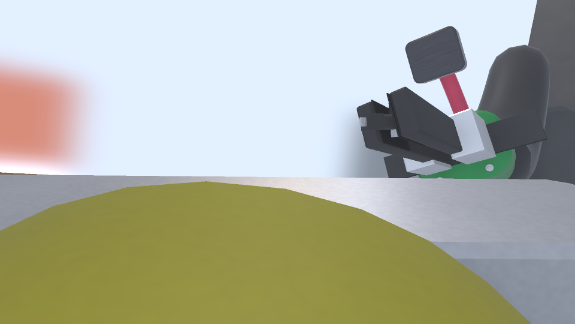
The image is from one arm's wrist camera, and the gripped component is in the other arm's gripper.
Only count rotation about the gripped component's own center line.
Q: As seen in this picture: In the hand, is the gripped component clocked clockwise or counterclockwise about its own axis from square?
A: Clockwise

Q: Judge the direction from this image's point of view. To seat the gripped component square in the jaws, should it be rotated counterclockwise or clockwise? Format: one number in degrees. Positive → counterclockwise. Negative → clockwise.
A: 17
